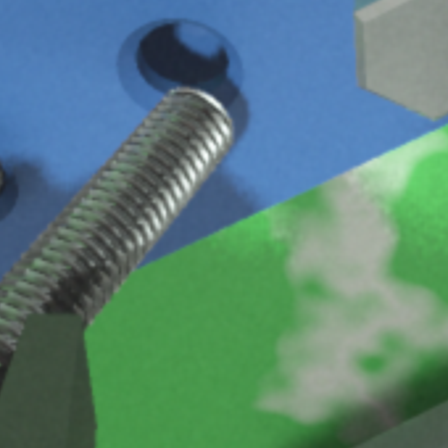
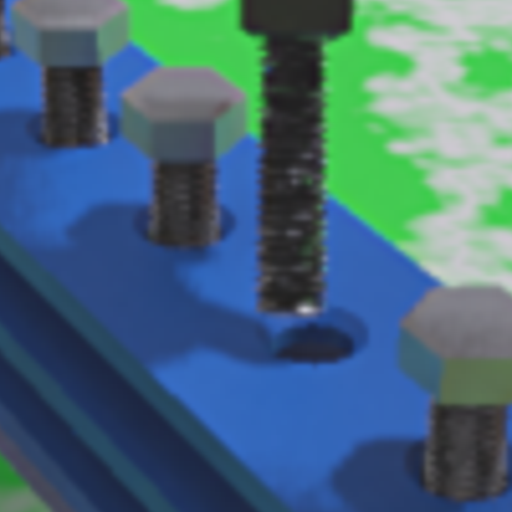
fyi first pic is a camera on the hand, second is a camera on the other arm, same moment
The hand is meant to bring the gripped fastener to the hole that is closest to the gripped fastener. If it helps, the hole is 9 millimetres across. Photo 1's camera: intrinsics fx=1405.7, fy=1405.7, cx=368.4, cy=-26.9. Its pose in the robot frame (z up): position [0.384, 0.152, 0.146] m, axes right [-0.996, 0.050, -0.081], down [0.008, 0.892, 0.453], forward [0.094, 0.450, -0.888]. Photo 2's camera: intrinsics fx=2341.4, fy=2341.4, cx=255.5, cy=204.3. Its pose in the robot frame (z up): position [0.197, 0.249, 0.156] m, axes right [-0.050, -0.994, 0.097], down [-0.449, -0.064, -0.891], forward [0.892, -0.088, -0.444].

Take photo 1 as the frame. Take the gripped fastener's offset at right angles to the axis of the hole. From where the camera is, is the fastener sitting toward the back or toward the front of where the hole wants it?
back

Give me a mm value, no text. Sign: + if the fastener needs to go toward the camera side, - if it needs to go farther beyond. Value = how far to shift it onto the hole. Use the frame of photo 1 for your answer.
2

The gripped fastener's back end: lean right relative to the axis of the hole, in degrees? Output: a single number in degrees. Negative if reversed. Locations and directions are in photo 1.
-20.7

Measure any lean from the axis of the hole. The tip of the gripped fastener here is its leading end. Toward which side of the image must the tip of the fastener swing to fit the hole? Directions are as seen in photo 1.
Left

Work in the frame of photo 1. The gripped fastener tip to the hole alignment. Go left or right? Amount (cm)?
0.3 cm left

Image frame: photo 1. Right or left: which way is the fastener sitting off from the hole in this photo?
right

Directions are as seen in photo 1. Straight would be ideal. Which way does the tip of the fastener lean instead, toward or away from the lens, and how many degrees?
Toward the lens, 5.6°

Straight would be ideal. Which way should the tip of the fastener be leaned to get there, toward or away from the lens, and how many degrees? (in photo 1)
Away from the lens, 5.6°
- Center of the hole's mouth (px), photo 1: (180, 70)
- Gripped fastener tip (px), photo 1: (199, 120)
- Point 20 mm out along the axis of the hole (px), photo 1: (146, 212)
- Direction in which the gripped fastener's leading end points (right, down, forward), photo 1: [0.39, -0.49, 0.78]
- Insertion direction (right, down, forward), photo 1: [0.03, -0.53, 0.85]
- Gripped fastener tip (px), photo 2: (290, 310)
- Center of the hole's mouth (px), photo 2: (313, 333)
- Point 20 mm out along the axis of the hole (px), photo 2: (317, 170)
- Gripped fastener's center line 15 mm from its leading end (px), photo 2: (292, 169)
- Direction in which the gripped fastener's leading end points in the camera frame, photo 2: [-0.01, 0.99, 0.14]
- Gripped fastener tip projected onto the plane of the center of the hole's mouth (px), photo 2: (290, 344)
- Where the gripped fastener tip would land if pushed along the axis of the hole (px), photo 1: (205, 92)

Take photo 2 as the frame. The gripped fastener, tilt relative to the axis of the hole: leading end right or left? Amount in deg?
0.7° right

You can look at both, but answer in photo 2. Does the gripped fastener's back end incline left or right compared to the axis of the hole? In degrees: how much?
0.7° left
